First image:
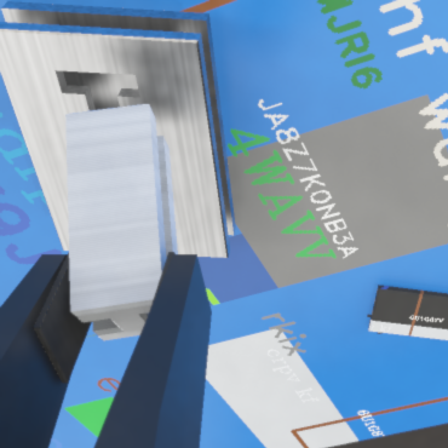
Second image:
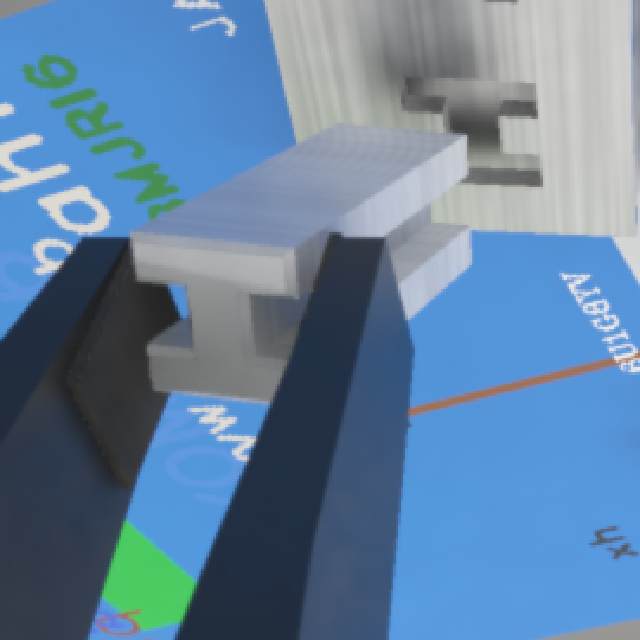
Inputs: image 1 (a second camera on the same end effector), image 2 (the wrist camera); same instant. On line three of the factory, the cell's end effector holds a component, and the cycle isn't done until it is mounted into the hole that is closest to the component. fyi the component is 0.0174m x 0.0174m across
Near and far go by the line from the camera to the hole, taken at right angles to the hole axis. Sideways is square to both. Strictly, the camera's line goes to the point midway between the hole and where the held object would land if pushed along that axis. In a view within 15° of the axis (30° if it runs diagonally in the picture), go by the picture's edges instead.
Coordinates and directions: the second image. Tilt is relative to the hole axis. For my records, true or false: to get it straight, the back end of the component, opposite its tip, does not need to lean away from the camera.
False

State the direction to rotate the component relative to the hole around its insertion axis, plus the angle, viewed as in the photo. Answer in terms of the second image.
clockwise, 3°

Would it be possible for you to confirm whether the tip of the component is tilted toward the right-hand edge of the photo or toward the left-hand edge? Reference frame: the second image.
It is tilted toward the right-hand edge.

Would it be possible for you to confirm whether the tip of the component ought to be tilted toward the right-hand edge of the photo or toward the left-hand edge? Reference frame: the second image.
It ought to be tilted toward the left-hand edge.

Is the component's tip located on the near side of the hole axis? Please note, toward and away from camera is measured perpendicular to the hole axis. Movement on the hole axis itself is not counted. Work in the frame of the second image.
No

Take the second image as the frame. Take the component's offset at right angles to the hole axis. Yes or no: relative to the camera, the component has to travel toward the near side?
Yes

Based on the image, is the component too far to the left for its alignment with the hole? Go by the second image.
Yes

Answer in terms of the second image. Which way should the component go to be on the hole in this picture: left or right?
right
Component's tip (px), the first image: (120, 129)
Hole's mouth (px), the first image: (104, 107)
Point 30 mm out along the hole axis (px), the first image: (63, 184)
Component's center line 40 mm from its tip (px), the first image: (129, 293)
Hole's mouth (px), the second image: (472, 133)
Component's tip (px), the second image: (407, 192)
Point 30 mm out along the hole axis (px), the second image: (435, 289)
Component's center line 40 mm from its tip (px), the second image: (249, 301)
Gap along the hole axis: 11 mm
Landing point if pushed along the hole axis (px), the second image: (422, 139)
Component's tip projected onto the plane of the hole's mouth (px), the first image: (132, 103)
